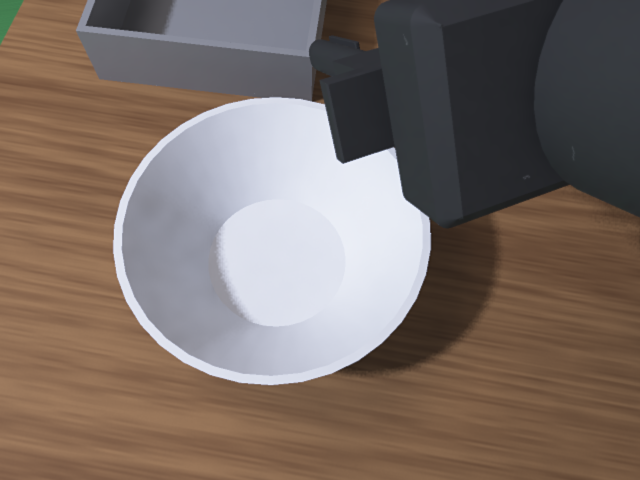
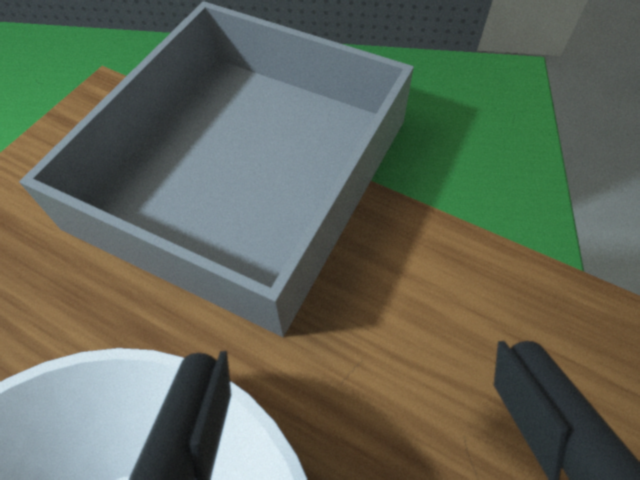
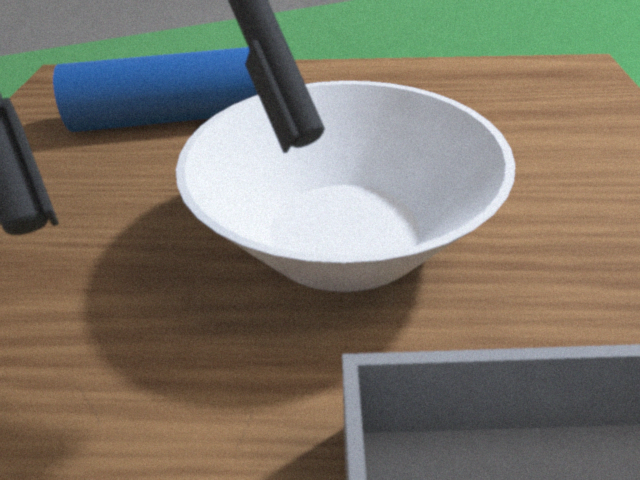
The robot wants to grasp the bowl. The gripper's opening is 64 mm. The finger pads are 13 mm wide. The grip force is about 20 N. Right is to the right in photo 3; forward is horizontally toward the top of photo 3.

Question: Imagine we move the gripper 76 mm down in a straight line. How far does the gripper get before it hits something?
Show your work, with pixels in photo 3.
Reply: Path of the gripper's tip: [180, 179] to [222, 360]
Height above the table: 86 mm to 9 mm
After 39 mm, a finger hits the bowl at [293, 251].
Answer: About 39 mm
